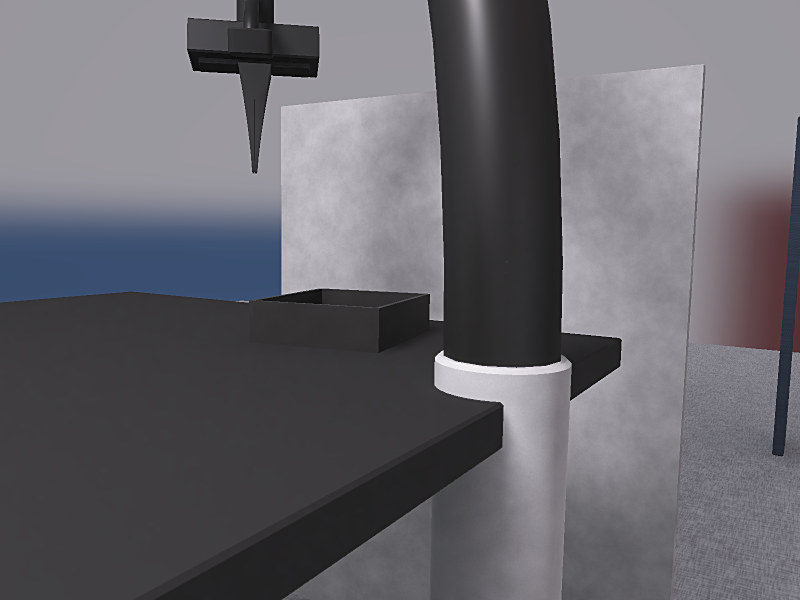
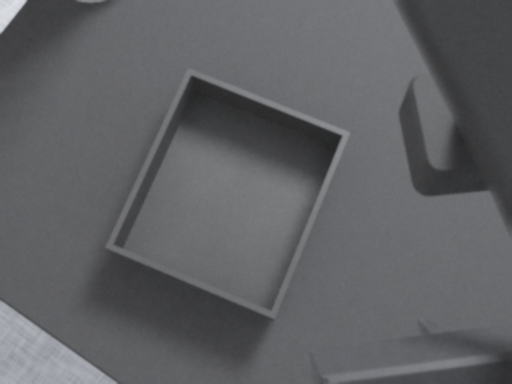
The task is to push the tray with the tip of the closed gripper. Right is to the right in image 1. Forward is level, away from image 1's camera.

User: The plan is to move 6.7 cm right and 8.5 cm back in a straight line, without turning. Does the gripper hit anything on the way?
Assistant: No.
